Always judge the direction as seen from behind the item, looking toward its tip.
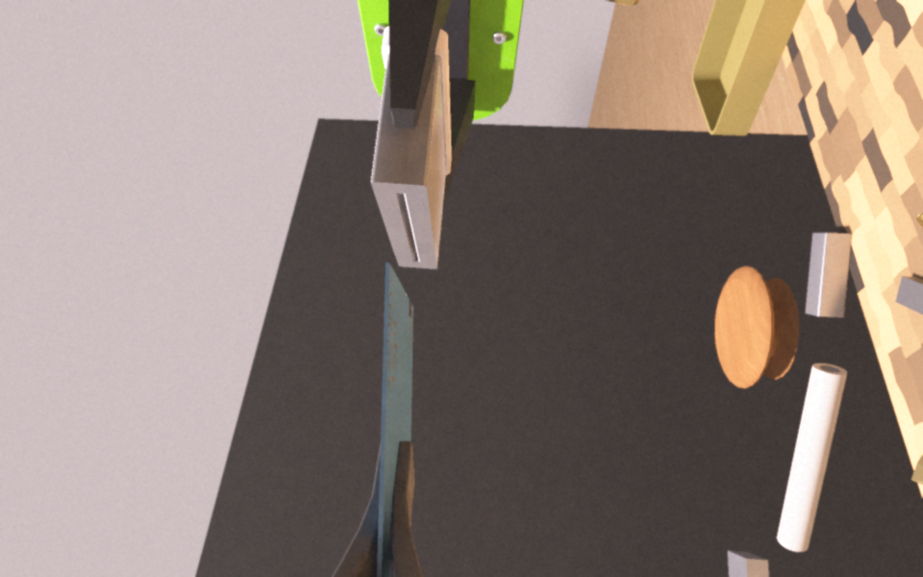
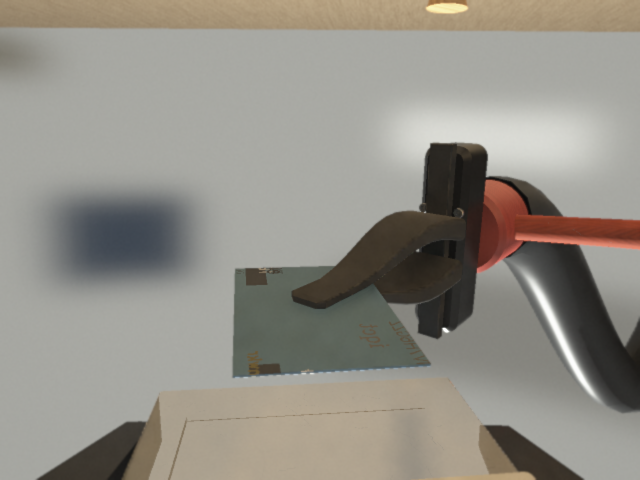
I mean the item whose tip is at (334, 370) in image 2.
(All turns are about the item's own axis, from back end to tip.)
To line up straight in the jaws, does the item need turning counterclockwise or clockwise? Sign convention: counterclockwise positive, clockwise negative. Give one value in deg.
-0.9
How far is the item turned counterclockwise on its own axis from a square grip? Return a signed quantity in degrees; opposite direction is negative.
0.9
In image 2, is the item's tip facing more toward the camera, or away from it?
Toward
